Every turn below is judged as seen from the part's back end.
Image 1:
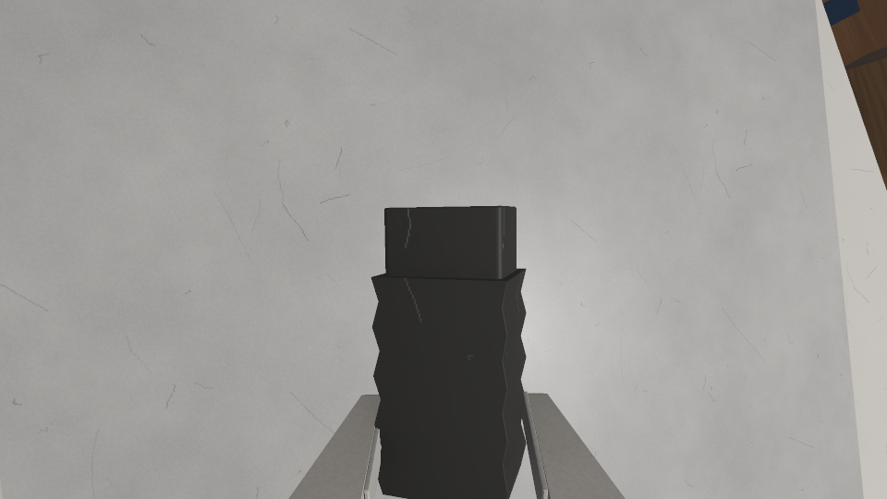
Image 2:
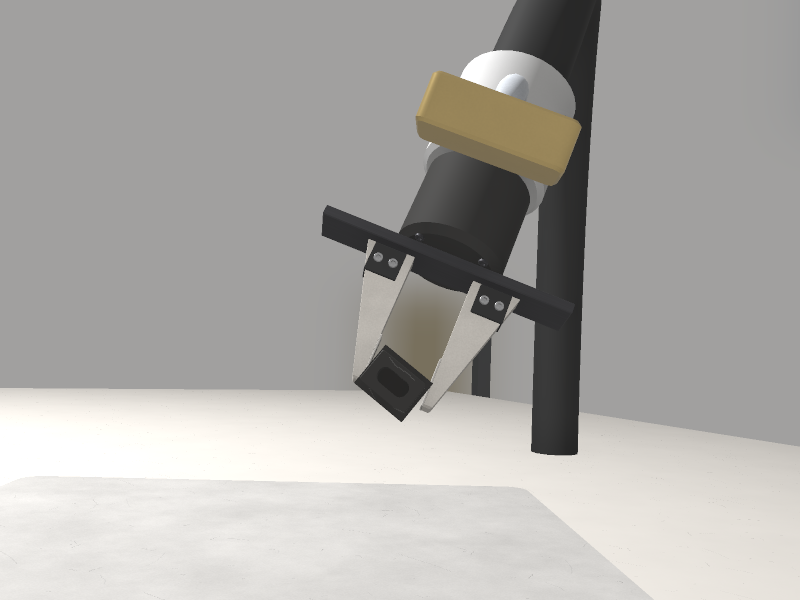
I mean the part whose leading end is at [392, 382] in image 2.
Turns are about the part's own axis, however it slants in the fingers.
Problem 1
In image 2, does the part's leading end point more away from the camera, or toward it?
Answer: Toward

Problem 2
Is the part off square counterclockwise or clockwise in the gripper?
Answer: Counterclockwise

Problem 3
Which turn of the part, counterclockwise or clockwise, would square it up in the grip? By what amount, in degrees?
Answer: Clockwise, 17°
